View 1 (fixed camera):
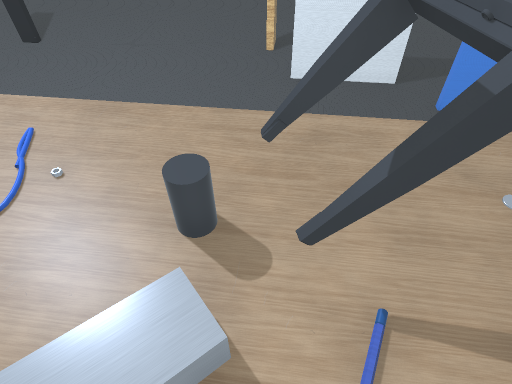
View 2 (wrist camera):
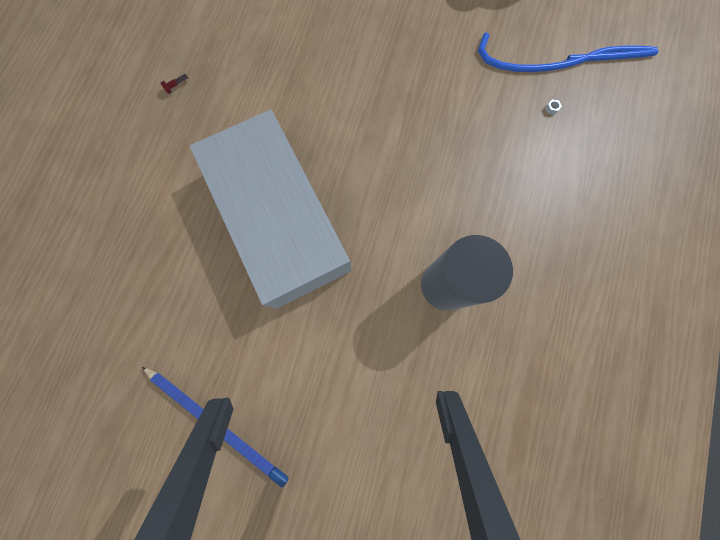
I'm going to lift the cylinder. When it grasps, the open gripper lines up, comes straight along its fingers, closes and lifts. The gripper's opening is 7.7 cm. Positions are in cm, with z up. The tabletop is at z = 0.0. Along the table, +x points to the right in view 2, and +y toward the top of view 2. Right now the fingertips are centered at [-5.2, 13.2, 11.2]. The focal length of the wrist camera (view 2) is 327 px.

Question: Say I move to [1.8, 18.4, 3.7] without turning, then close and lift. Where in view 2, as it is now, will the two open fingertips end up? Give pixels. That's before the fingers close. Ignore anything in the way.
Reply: [395, 289] and [516, 286]

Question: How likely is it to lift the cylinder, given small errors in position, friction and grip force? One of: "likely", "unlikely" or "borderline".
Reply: likely

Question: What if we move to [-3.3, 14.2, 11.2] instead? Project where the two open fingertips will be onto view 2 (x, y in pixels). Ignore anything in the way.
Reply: [284, 375] and [485, 369]

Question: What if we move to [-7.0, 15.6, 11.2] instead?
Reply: [191, 336] and [389, 330]

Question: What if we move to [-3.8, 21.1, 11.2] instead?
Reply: [280, 202] and [463, 198]

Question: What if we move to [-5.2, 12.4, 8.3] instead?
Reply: [255, 407] and [422, 401]
